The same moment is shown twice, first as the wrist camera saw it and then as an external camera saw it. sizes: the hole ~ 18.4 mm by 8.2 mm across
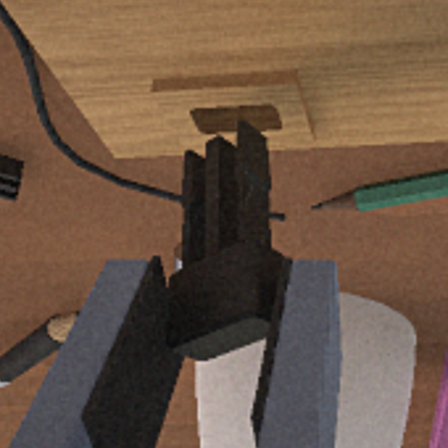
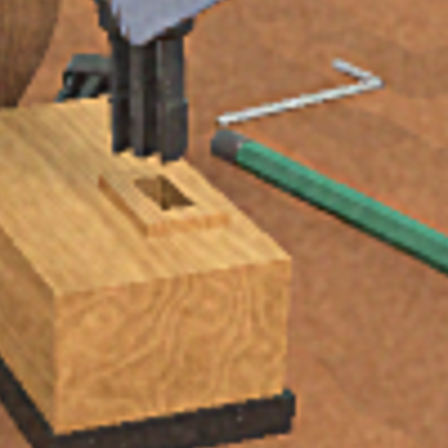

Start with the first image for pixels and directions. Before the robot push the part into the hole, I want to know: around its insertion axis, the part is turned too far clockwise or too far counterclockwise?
Too far counterclockwise
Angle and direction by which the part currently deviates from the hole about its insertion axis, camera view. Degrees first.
26° counterclockwise
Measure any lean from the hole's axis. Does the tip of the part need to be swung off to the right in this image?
Yes.
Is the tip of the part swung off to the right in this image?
No.
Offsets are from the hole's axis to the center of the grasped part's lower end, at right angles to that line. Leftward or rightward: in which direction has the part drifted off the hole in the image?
Leftward
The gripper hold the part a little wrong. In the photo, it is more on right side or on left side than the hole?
Left side
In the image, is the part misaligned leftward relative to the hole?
Yes
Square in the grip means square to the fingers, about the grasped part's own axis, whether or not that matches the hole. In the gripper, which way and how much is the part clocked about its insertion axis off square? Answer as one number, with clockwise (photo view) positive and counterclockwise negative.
-32°
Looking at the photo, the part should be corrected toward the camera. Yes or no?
No
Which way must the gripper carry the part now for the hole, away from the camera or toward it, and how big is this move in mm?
Away from the camera, 3.2 mm.
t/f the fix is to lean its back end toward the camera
false
